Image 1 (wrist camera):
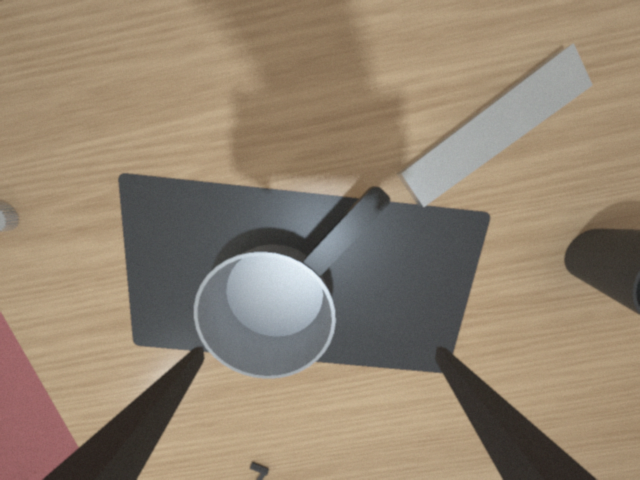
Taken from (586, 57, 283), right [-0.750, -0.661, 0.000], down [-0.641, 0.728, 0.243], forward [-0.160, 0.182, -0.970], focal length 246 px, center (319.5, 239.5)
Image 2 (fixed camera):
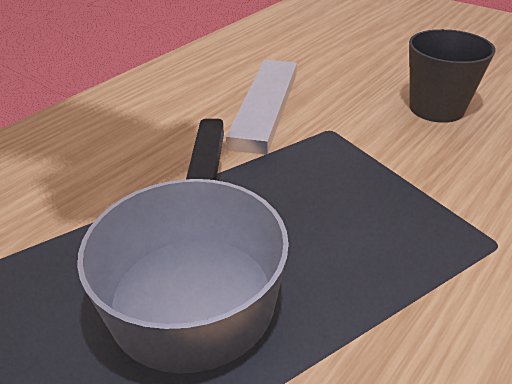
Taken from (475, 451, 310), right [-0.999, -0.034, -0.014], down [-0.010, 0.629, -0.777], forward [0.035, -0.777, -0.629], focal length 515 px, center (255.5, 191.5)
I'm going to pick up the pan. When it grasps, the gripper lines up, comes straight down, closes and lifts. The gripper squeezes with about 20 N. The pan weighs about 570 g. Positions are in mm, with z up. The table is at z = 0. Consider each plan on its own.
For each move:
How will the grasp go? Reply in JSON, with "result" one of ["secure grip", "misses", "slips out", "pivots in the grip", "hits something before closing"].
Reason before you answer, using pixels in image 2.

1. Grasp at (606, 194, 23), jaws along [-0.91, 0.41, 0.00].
Open fingertips: (53, 254) and (144, 291)
Their height above the table: 23 mm
Way in: clear.
The fingers overlap it by 38 mm from their tips.
Width at the pads: 13 mm
Once gripped, the pads press on it about 25° from head-on.
Weight: about 570 g
Center of mass: (190, 273), 67 mm horizontally from the middle of where it's gripped
That's more twist than the pads can resist.
Answer: {"result": "pivots in the grip"}

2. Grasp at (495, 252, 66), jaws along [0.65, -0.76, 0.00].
Open fingertips: (200, 259) and (288, 348)
Their height above the table: 66 mm
Way in: clear.
Between the pads: nothing. They close 5 mm short of it.
Answer: {"result": "misses"}
